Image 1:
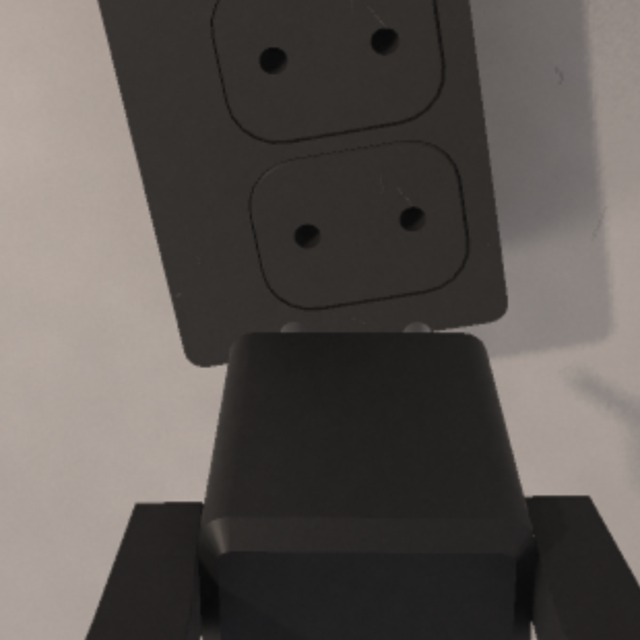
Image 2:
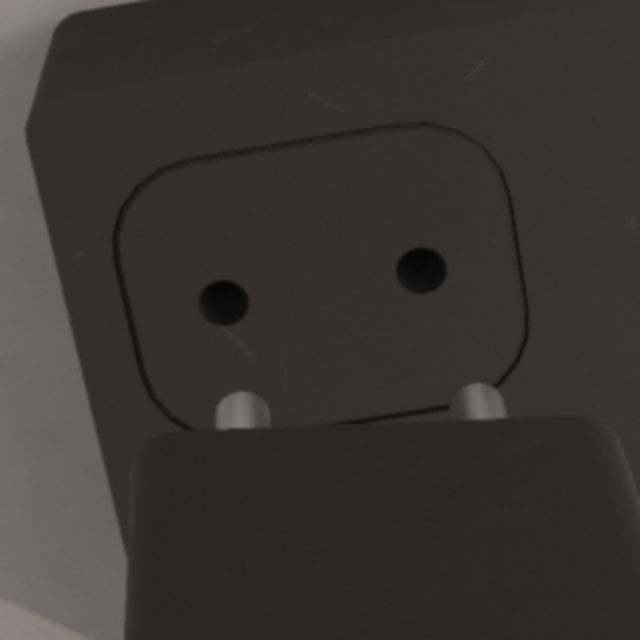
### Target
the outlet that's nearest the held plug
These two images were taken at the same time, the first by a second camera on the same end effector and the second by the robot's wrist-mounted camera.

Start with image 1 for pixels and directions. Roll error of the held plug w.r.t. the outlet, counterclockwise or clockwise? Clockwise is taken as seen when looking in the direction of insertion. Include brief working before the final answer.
Across its leading end, its midline runs from (280, 333) to (430, 333)
Matched to the outlet, that would run from (281, 343) to (429, 322)
So it's rolled about 9° clockwise
=> Clockwise

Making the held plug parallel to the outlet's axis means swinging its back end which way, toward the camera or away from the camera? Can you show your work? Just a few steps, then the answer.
If it were straight, the held plug would be seen about 31° from end-on
It's seen about 28° from end-on
Its back end leans 31 - 28 = 3° toward the camera, so its leading end points away from the camera
=> Away

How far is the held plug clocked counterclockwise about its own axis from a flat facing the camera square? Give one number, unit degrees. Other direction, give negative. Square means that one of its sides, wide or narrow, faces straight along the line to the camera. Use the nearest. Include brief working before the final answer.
Across its leading end, its midline runs from (280, 333) to (430, 333)
Square to the camera, that would run from (280, 335) to (430, 331)
So it's rolled about 2° clockwise
=> -2

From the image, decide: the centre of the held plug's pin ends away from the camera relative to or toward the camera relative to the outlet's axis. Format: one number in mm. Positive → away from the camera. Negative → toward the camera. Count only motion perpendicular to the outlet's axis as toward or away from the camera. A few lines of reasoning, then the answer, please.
Image 1: leading end at (355, 333), outlet at (360, 227)
Image 2: leading end at (359, 407), outlet at (322, 286)
Let g be the gap along the axis, d the offset away from image 1's camera, and s the offset to the right in image 1
s ≈ -2.9 mm
In image 1 it looks 16.0 mm out along the axis: 0.43 g + 0.9 d + 0.01 s = 16.0
In image 2 it looks 9.9 mm out along the axis: 0.44 g - 0.9 d + 0.08 s = 9.9
Solving: g = 30.1 mm, d = 3.4 mm
=> 3.4

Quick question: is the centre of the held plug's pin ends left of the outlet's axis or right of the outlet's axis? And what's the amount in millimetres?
2.9 mm left

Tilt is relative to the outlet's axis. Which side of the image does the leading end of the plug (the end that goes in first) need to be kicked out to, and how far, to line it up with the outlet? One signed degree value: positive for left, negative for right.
2°

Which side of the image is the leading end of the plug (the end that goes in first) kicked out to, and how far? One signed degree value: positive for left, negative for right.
-2°
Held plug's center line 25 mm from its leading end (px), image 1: (358, 422)
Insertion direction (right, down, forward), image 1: [0.00, -0.36, 0.93]
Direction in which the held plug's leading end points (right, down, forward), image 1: [0.04, -0.32, 0.95]
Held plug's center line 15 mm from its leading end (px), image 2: (373, 513)
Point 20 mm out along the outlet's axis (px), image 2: (326, 388)
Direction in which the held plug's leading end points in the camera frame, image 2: [-0.04, -0.40, 0.92]
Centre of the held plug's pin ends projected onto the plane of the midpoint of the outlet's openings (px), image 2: (348, 251)
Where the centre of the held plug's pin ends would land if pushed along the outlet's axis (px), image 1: (346, 246)
